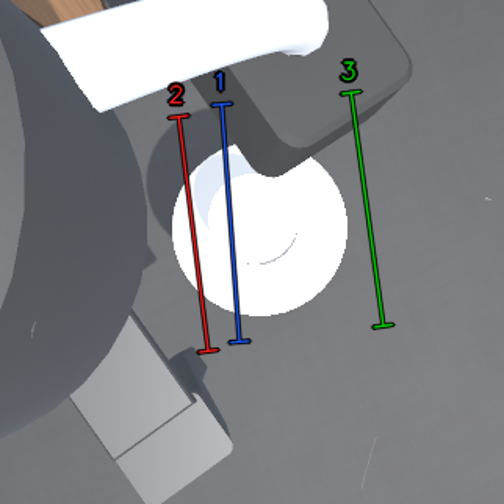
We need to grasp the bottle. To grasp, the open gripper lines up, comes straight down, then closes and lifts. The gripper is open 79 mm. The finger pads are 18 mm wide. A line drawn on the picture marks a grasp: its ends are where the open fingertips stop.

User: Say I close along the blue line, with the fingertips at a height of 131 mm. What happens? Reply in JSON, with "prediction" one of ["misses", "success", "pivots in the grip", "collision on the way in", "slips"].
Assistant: {"prediction": "success"}
